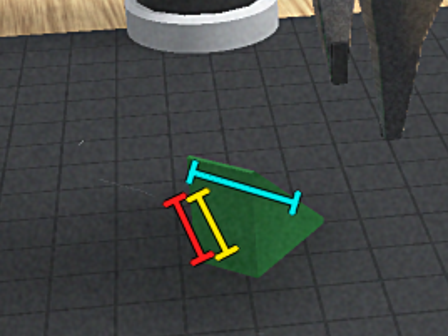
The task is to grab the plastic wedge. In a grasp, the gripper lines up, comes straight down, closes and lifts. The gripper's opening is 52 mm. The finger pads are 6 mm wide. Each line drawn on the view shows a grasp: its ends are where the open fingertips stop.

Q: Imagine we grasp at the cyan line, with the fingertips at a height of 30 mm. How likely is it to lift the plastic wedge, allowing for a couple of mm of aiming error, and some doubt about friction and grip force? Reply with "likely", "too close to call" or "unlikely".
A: likely
